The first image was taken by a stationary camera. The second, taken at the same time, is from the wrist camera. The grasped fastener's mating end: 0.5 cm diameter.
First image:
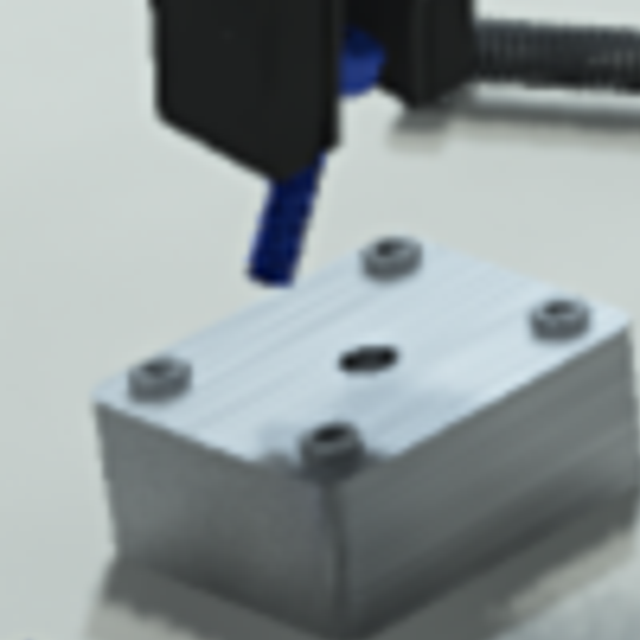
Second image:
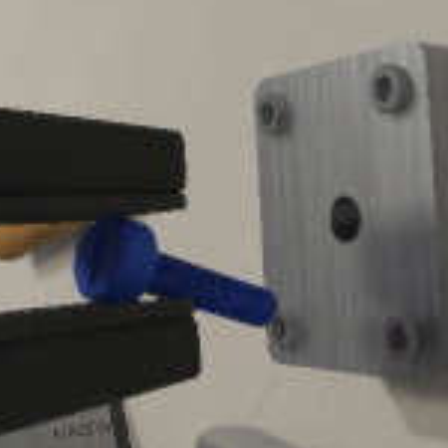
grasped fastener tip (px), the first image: (269, 279)
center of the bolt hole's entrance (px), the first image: (369, 359)
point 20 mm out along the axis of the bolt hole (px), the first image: (344, 179)
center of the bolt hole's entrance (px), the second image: (344, 219)
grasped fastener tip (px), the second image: (263, 308)
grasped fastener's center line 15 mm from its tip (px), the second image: (171, 279)
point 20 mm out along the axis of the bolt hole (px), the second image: (215, 225)
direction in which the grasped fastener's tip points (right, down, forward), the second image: [0.69, 0.25, 0.68]
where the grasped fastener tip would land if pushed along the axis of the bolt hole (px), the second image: (347, 299)
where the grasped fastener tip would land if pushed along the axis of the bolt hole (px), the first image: (286, 402)
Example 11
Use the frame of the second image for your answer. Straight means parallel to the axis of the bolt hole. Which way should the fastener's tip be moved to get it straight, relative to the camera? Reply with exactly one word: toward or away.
toward
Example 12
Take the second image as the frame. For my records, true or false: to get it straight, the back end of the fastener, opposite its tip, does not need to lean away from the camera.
False
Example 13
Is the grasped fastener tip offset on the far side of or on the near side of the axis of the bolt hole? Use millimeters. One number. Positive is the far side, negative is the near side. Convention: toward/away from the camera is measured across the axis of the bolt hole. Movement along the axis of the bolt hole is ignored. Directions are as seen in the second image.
0.8
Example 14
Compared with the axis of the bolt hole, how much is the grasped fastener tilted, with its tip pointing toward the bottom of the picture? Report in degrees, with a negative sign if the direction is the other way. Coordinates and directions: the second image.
18
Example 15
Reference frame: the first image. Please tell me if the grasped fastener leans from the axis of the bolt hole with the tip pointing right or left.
left
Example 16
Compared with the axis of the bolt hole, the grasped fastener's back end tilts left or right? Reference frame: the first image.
right
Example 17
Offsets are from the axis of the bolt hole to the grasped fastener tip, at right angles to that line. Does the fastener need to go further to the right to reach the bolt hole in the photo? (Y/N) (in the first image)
Y
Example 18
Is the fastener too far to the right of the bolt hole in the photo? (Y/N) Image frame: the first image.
N
